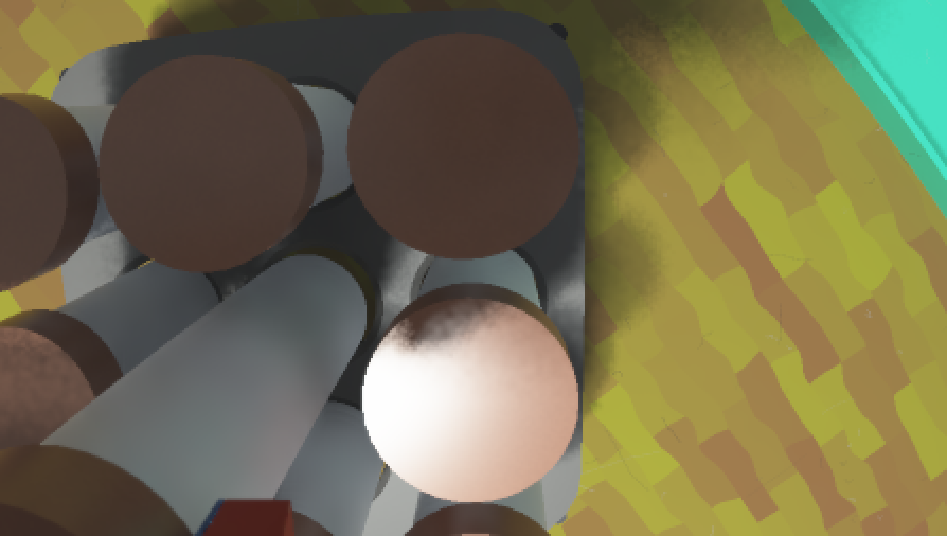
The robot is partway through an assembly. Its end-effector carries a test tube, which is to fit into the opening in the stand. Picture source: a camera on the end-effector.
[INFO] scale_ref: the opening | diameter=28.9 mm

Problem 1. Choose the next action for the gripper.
It's lined up and straight, so slide it straight in.
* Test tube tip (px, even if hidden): (308, 313)
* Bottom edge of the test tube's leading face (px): (310, 364)
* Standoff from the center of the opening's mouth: 9.1 mm
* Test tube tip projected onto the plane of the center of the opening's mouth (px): (315, 304)
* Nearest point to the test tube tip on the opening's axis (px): (308, 315)
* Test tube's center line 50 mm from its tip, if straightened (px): (252, 375)
